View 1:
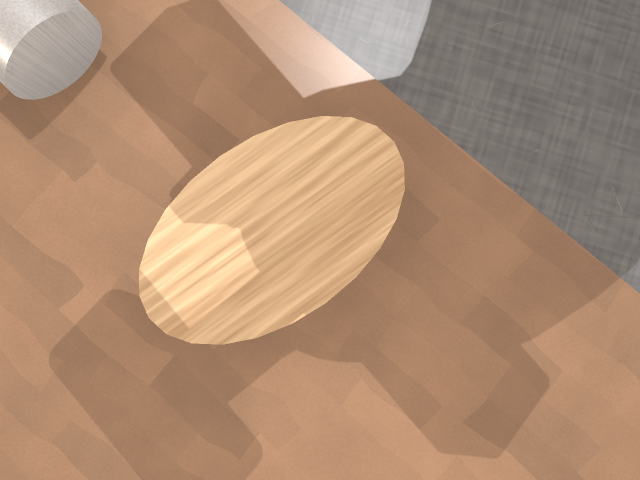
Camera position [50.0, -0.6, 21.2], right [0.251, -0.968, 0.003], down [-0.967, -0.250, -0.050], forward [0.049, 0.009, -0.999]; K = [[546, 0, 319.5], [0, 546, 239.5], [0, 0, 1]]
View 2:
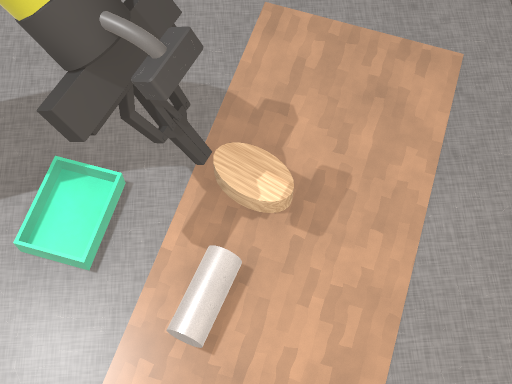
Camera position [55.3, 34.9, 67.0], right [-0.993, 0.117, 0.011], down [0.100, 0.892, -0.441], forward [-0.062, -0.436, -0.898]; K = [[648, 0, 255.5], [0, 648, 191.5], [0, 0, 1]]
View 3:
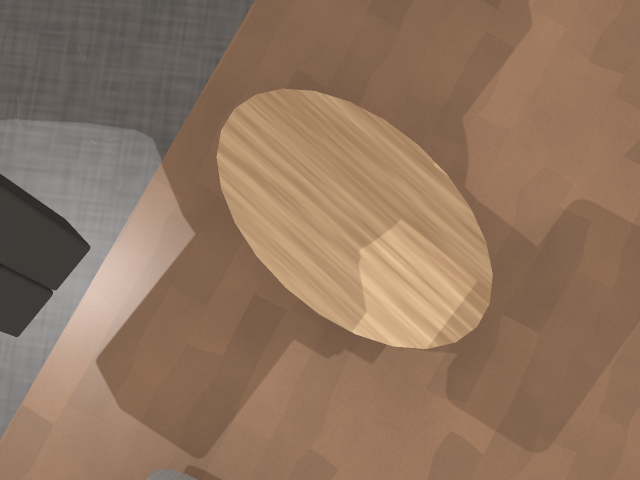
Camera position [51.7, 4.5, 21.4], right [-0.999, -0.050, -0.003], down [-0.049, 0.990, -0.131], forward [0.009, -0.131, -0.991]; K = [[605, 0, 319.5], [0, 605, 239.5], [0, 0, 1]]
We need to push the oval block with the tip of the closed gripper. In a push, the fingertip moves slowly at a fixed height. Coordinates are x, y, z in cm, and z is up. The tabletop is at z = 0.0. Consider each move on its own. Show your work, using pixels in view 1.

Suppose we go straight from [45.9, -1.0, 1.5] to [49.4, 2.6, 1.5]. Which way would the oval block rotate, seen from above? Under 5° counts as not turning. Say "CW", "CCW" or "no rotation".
Center of mass: [276, 232]
Path: [301, 382] to [229, 262]
Looking along the push, its line passes 2.0 cm left of the center of mass.
Pushing on the left turns it clockwise.
Answer: CW

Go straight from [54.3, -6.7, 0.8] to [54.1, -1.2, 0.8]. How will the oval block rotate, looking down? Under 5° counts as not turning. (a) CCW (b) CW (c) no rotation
Center of mass: [276, 232]
Path: [504, 197] to [360, 167]
Looking along the push, its line passes 3.1 cm right of the center of mass.
Pushing on the right turns it counterclockwise.
Answer: a

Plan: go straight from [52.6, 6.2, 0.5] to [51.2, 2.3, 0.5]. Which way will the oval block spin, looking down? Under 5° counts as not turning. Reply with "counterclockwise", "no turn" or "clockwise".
Center of mass: [276, 232]
Path: [163, 158] to [254, 218]
The line of the push goes through the center of mass.
That leaves almost no lever to turn it.
Answer: no turn

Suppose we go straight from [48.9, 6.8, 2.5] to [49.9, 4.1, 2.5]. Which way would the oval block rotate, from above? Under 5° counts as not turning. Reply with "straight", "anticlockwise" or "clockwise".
Center of mass: [276, 232]
Path: [101, 246] to [185, 237]
The line of the push goes through the center of mass.
That leaves almost no lever to turn it.
Answer: straight

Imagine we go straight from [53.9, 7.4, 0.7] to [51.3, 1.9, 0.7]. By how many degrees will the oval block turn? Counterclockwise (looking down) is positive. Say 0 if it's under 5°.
Center of mass: [276, 232]
Path: [142, 116] to [262, 218]
Looking along the push, its line passes 0.1 cm left of the center of mass.
That leaves almost no lever to turn it.
Answer: 0
